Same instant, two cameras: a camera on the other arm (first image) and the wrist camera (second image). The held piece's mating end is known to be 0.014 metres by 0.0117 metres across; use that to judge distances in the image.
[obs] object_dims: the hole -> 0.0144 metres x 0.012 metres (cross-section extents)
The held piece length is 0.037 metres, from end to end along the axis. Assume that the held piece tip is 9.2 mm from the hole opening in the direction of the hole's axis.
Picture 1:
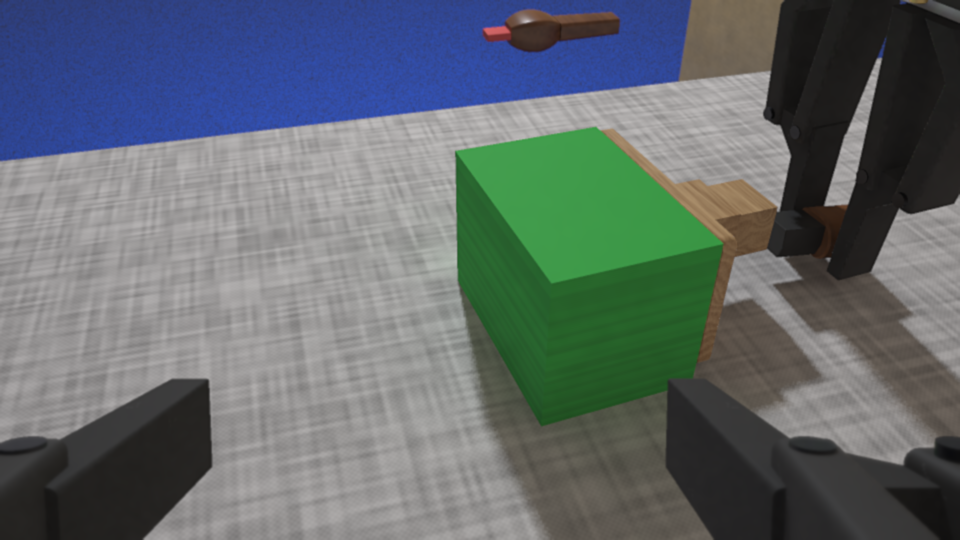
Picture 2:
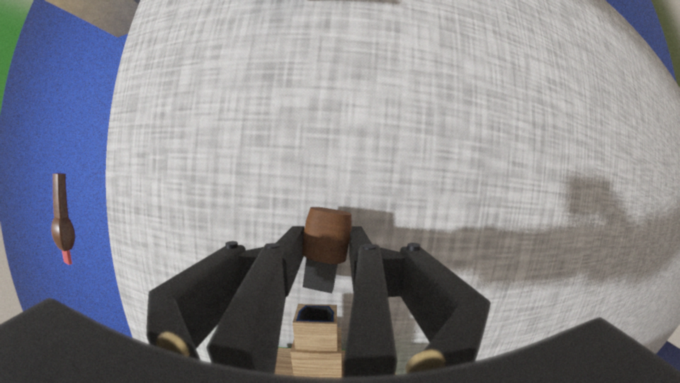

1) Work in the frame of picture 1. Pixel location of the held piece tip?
[772, 236]
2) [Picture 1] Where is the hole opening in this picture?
[754, 214]
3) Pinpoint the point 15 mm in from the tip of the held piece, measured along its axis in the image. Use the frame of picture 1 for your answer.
[811, 233]
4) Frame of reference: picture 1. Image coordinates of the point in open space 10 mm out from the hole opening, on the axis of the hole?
[778, 208]
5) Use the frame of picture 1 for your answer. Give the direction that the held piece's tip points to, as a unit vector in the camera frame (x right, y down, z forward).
[-0.98, 0.09, -0.18]
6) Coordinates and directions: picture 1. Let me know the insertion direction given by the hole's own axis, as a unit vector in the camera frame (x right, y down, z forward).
[-0.94, 0.20, -0.28]
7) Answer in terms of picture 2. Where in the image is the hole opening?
[316, 313]
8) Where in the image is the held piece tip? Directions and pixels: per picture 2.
[319, 285]
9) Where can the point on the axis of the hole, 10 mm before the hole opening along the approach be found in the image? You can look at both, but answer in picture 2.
[315, 294]
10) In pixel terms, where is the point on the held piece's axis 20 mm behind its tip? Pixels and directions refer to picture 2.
[325, 247]
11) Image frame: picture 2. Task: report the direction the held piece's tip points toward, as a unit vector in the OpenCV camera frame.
[-0.15, 0.99, 0.06]
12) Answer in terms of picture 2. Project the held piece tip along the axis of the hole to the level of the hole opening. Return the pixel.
[319, 302]
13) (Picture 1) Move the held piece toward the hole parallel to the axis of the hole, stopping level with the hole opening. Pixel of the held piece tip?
[749, 241]
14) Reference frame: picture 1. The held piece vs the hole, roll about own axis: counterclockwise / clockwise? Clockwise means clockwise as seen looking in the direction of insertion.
Clockwise
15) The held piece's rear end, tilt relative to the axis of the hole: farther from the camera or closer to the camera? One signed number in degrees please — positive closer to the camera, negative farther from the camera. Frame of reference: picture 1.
5.6
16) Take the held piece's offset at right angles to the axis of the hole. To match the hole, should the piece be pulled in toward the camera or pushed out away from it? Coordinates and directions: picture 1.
Pulled in
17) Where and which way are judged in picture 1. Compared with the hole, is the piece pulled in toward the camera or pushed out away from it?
Pushed out
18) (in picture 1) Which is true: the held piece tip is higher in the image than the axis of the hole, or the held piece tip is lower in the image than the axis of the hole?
Lower
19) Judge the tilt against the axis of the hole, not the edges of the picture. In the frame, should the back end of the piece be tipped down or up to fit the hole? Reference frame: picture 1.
up
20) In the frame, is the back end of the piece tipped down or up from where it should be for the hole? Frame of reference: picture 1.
down
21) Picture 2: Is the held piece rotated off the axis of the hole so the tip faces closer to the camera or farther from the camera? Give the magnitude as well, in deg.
1.2 deg closer
